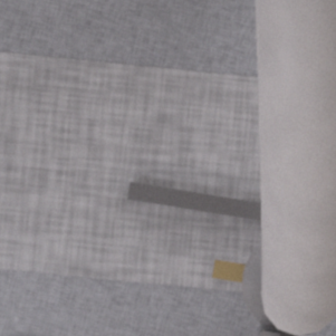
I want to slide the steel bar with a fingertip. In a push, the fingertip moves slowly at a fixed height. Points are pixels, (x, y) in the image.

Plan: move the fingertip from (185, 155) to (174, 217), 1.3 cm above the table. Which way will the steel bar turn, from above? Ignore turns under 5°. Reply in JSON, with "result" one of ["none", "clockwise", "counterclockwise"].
{"result": "counterclockwise"}
